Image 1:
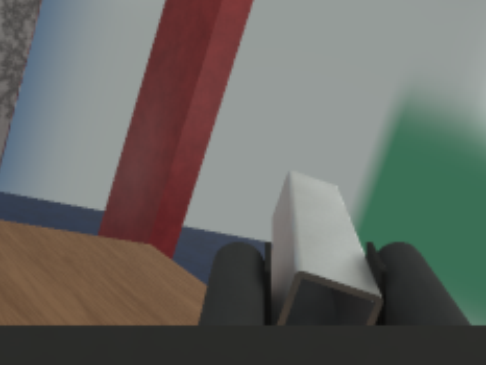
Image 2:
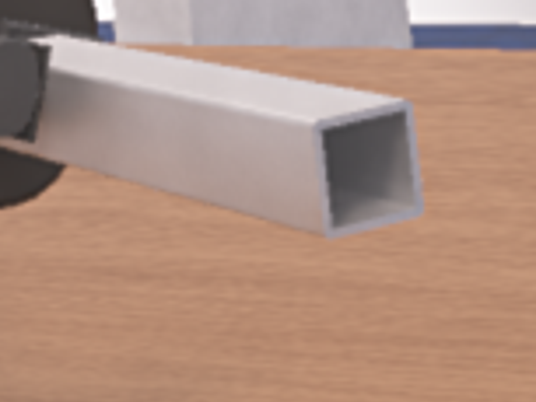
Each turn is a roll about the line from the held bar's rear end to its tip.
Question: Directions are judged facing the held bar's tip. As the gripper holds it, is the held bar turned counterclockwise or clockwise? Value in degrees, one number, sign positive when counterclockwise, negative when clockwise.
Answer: 18.6

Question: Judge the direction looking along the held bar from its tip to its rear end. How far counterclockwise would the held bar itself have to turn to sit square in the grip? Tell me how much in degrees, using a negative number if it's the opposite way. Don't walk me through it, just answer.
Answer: -18.6

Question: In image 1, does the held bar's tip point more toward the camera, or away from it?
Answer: Away

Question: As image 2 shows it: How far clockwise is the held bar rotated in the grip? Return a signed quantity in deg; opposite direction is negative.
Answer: -18.6
